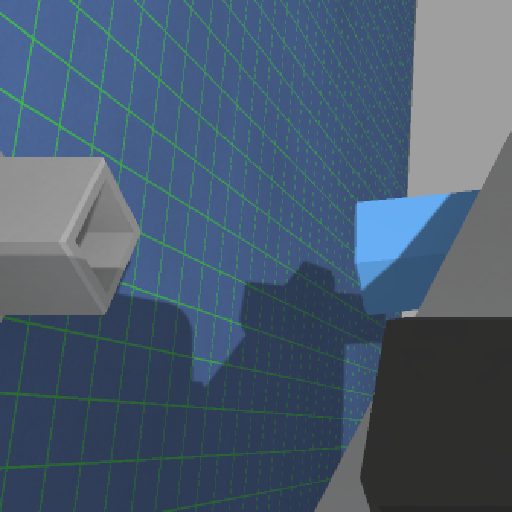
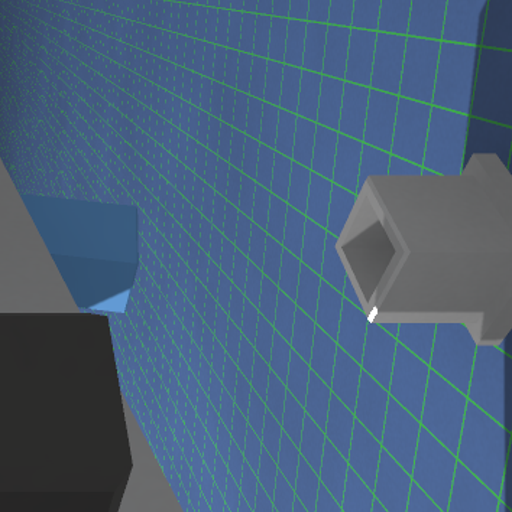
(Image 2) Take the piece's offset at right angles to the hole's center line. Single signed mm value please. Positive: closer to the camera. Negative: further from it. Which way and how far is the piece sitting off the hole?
2.6
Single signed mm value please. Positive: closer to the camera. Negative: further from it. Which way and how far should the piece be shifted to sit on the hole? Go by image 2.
-2.6
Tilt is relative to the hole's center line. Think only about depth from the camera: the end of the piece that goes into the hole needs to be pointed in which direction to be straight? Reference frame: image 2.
Away from the camera
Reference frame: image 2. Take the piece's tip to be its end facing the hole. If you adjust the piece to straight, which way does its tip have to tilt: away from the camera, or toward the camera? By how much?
Away from the camera, 5 degrees
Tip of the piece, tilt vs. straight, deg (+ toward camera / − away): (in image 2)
5°
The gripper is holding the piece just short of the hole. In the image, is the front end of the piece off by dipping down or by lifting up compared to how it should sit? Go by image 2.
down
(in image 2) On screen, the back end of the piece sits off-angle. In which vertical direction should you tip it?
Down
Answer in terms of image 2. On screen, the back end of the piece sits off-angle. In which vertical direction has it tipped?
Up
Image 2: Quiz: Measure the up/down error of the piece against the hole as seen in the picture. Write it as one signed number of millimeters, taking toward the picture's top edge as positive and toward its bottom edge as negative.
-1.4 mm
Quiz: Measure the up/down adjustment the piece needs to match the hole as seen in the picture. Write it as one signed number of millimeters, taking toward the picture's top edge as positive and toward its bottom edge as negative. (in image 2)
+1.4 mm
